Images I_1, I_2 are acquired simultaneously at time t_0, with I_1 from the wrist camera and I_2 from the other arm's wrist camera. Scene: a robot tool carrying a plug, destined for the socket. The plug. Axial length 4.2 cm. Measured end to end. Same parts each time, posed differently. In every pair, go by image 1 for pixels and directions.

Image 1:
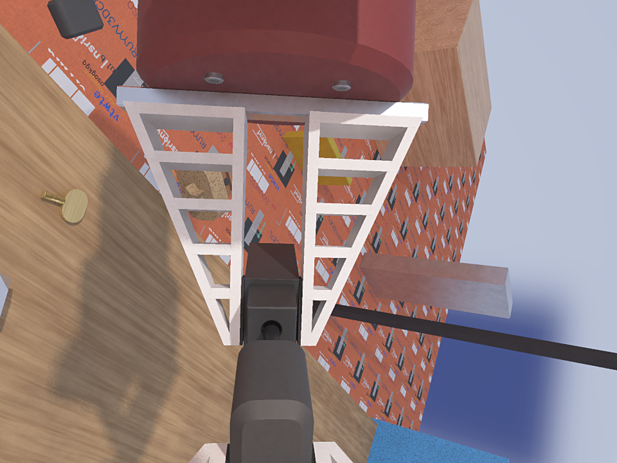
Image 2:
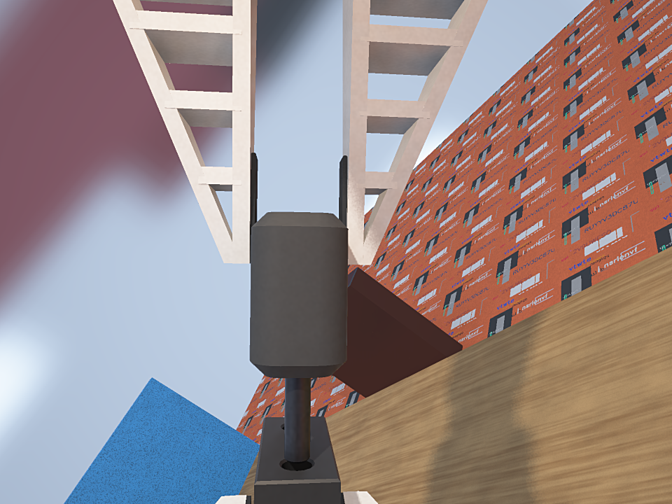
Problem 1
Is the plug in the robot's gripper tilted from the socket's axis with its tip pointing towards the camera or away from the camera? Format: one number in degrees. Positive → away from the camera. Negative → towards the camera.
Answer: 0

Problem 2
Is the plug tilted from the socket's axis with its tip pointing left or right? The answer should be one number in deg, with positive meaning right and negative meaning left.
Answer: 0

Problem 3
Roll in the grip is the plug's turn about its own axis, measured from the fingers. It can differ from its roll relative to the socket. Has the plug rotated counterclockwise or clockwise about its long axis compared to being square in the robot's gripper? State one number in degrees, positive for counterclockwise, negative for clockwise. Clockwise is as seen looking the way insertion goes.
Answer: 0

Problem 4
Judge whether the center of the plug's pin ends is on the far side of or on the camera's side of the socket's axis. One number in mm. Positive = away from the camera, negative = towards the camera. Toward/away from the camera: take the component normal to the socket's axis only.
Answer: 0.0
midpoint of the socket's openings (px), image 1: (270, 360)
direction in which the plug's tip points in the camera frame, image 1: [-0.08, -0.30, 0.95]

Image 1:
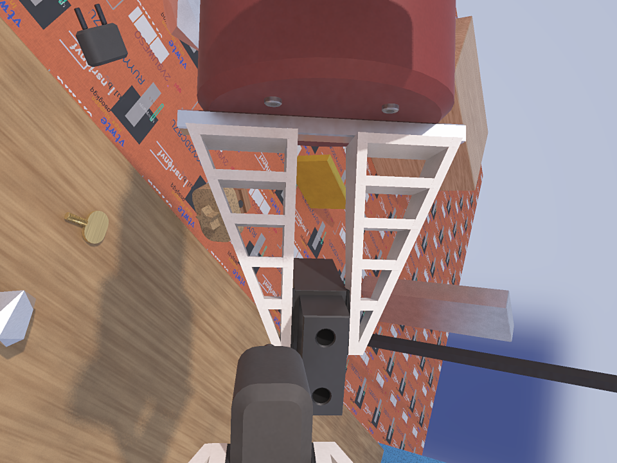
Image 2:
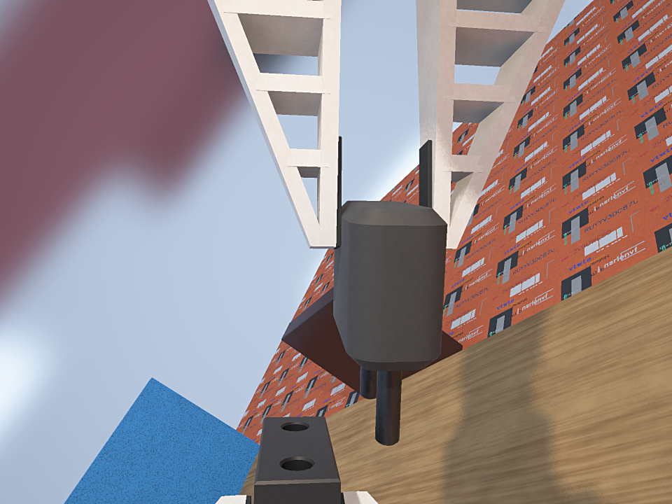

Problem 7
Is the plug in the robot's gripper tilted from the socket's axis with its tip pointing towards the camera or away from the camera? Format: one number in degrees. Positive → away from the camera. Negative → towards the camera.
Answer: 9

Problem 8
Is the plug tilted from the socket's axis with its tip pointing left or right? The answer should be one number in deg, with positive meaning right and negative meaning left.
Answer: -2

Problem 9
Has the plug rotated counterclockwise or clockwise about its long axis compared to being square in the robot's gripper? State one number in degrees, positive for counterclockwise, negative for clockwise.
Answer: 0

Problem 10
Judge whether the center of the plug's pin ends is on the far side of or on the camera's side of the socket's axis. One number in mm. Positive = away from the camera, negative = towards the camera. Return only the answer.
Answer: 0.4
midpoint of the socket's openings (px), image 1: (323, 367)
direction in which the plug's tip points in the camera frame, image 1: [-0.10, -0.10, 0.99]

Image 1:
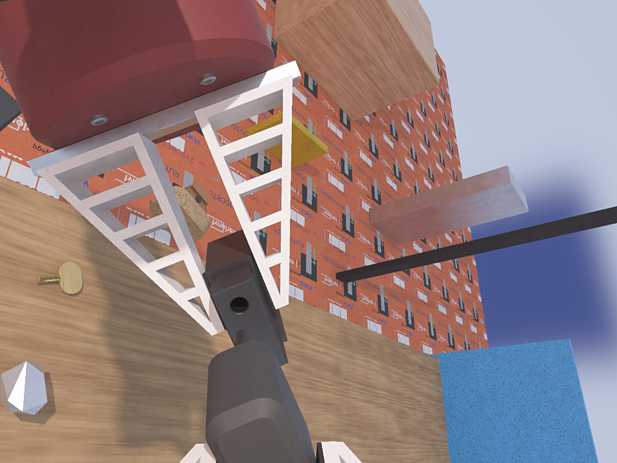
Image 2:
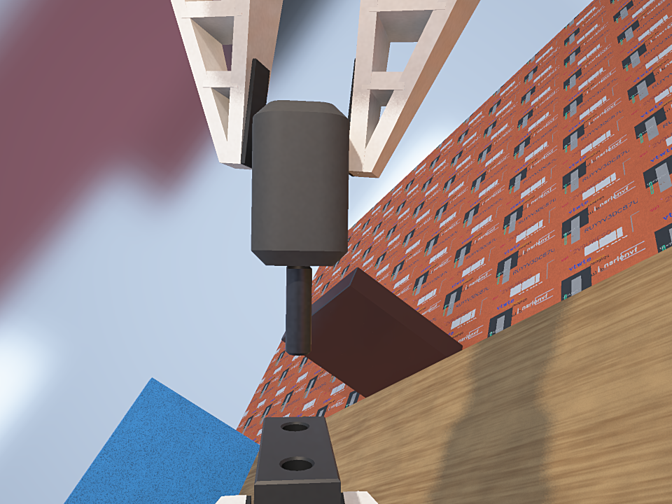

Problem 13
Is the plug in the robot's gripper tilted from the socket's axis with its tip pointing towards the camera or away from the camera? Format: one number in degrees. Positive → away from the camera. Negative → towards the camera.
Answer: 0

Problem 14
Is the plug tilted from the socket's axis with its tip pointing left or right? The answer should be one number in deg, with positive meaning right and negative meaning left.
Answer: 0

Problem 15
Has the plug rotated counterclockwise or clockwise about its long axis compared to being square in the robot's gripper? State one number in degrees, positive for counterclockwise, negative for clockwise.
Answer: 23

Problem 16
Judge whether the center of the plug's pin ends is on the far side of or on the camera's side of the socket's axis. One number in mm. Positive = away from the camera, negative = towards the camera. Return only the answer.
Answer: 0.2
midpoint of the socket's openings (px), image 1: (250, 330)
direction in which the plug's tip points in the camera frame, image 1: [-0.18, -0.29, 0.94]
